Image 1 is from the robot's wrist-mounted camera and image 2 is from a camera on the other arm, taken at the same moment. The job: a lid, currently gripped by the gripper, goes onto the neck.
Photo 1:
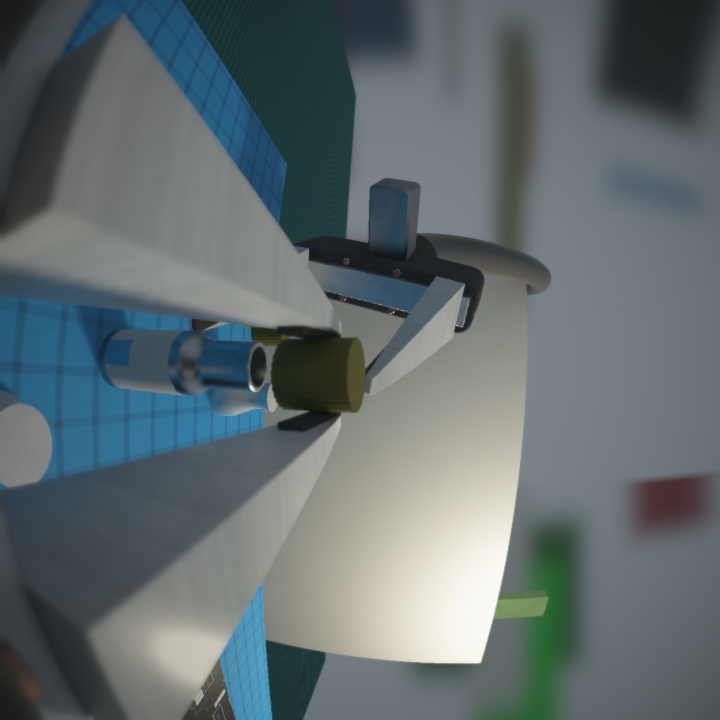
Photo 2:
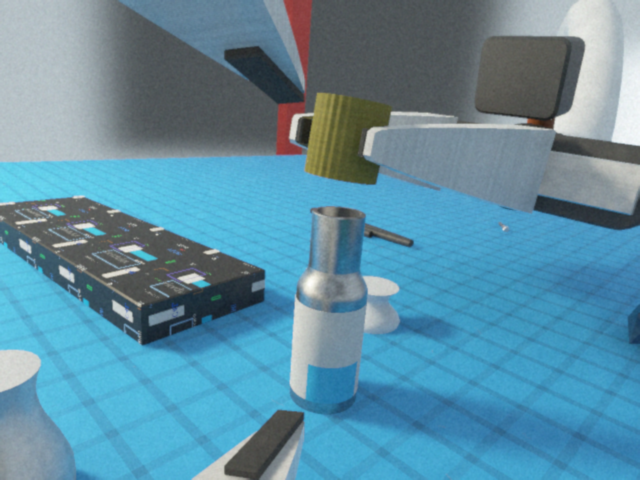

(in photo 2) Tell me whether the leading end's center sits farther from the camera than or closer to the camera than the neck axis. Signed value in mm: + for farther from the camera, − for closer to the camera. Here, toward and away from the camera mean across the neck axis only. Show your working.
Photo 2: leading end at (340,177), neck at (339,211)
Photo 1: leading end at (286,374), neck at (258,366)
Let g be the gap along the axis, d the offset away from photo 2's camera, and s the offset to the right in photo 2
s ≈ -0.6 mm
In photo 2 it looks 10.4 mm out along the axis: 0.98 g + 0.22 d = 10.4
In photo 1 it looks 1.8 mm across the axis (down is positive): 0.66 d - 0.76 s = 1.8
Solving: g = 10.2 mm, d = 2.0 mm
Final answer: 2.0

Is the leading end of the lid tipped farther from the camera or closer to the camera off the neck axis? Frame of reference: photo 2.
Closer

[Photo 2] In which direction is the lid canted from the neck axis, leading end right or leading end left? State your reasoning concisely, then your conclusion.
Leading end at (340,177)
20 mm back along its center line: (352,109)
If it were straight, that would be at (346,108)
The difference has a component of 6.7 px right
At about 3.44 px/mm, that's 6.7 / 3.44 = 1.9 mm
Its tail end leans asin(1.9 / 20) = 5° that way, so its leading end points left
Final answer: Left

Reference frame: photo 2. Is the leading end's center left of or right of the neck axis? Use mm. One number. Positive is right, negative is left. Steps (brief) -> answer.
Leading end at (340,177), neck at (339,211)
Gap along the axis ≈ 10.2 mm
Pushed straight on, it lands at (337,210)
Its miss has a component of 2.1 px left
Scale that way ≈ 3.27 px/mm
Offset = 2.1 / 3.27 = 0.6 mm
Final answer: -0.6
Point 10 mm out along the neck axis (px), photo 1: (287,368)
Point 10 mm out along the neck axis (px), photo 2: (342,179)
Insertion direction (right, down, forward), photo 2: [-0.08, 0.96, 0.28]
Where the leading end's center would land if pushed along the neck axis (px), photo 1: (257,372)

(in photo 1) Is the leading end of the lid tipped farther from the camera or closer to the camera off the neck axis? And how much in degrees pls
Farther, 6°

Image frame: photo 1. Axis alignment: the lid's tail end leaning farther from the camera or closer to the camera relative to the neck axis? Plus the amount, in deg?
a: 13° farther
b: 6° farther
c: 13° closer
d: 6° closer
d
